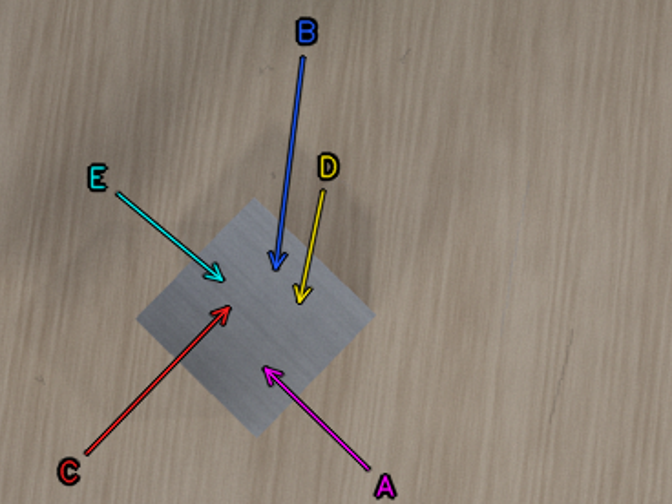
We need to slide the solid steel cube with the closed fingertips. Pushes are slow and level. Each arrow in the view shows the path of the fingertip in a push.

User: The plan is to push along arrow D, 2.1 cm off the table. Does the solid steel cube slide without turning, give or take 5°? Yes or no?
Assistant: No
